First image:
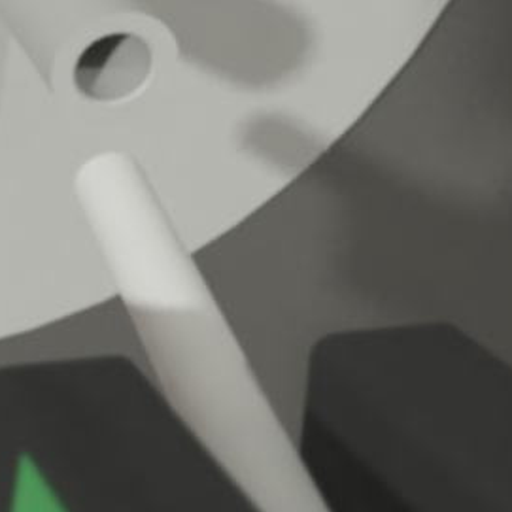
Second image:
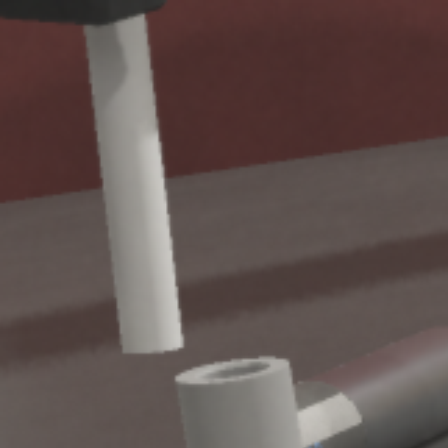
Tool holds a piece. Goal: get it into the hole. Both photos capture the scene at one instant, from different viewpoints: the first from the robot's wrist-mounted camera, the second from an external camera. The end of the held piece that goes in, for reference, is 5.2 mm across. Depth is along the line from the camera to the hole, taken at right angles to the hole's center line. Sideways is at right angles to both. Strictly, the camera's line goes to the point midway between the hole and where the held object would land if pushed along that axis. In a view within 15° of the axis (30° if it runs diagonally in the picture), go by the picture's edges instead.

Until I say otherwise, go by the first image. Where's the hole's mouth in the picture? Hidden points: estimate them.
[114, 69]
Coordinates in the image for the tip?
[109, 181]
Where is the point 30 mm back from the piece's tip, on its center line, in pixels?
[248, 463]
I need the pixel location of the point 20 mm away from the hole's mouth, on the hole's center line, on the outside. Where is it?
[229, 218]
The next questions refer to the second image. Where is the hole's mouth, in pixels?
[232, 370]
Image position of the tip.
[152, 349]
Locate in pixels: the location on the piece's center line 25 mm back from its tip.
[119, 64]
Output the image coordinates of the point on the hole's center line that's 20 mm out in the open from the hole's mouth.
[193, 137]
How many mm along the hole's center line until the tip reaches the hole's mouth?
1.8 mm
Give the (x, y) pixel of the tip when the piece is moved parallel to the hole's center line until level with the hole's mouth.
[156, 369]
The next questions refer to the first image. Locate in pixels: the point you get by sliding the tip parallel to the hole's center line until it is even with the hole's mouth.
[101, 169]
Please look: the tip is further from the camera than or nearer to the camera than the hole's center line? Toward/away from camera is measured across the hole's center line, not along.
further
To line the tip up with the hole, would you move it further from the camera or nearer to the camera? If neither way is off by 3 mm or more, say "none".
nearer
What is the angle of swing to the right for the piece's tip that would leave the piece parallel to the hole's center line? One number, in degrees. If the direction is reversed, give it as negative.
-4
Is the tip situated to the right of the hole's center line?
no
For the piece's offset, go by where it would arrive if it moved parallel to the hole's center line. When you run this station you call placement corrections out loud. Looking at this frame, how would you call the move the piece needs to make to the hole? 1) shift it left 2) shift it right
2
